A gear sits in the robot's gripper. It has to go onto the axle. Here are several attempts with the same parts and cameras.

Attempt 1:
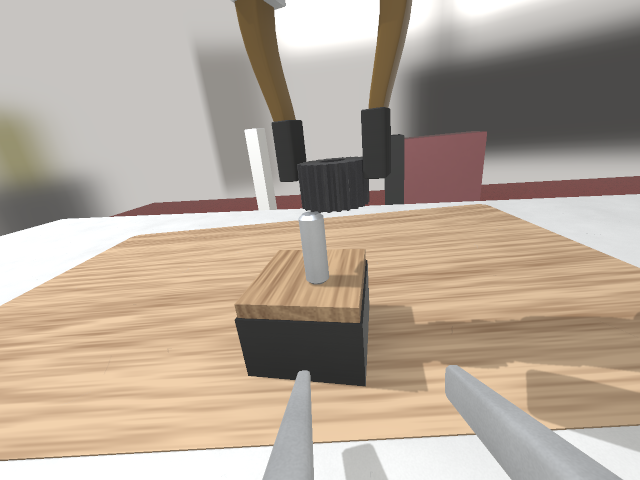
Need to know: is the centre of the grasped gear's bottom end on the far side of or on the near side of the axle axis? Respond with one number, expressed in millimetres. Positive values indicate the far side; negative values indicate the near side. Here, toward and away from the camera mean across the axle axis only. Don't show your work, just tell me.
8.1
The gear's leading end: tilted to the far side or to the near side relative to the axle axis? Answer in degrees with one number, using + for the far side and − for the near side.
0

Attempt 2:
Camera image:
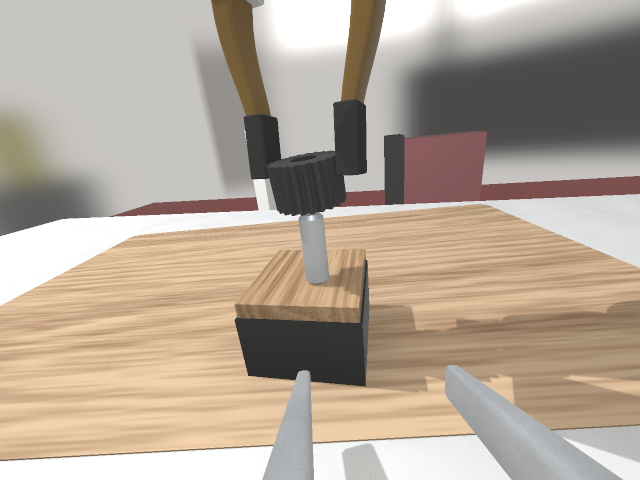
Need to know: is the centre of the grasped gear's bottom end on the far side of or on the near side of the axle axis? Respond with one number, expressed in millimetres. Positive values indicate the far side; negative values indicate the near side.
2.1
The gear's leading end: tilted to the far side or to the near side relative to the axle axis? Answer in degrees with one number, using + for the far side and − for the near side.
4

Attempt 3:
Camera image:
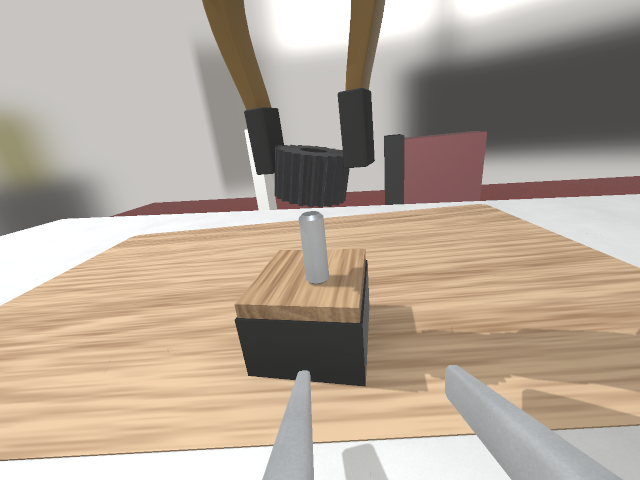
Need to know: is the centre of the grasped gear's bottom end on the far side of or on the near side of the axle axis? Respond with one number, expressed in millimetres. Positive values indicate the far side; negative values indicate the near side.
1.9
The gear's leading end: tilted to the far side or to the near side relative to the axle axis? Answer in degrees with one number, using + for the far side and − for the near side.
5

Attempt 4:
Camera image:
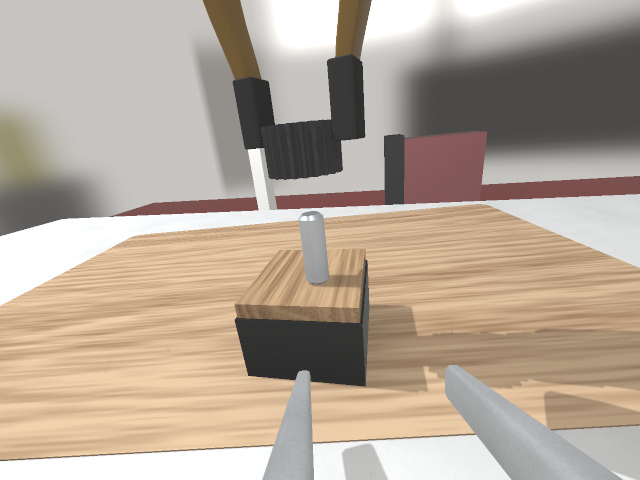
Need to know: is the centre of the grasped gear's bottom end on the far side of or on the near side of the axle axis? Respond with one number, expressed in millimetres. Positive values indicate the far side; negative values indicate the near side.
0.0
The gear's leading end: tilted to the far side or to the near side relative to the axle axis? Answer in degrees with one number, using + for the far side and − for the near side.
0

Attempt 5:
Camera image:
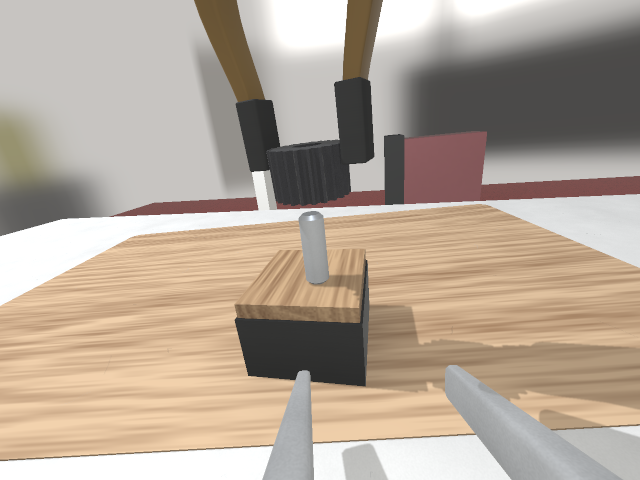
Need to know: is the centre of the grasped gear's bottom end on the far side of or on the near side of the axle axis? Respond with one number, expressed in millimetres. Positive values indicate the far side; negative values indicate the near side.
-6.4
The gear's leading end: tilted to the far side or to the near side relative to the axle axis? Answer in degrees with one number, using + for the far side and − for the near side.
3

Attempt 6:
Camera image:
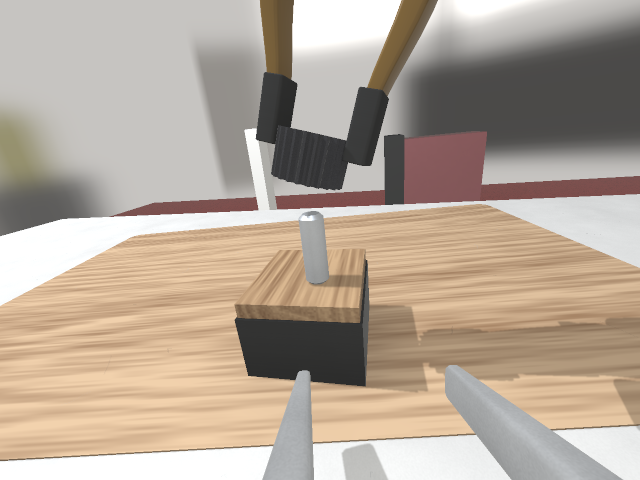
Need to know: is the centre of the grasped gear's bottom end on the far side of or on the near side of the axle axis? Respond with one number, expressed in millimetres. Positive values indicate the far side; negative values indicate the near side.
2.8

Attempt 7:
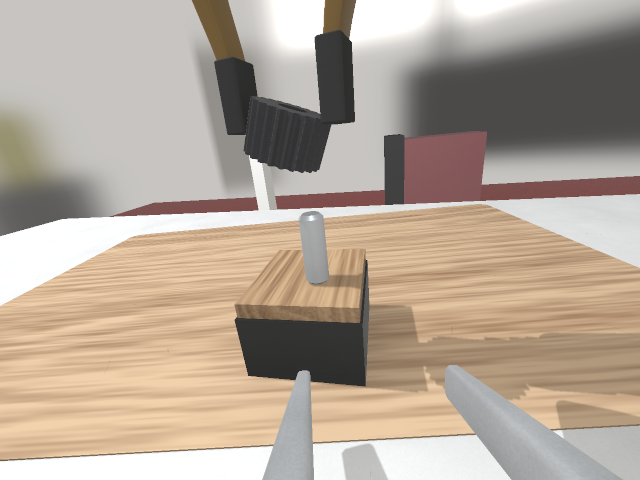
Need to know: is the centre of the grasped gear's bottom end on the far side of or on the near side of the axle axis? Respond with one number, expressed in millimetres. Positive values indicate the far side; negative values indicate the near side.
-0.7
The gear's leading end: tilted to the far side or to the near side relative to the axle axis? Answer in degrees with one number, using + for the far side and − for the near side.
11
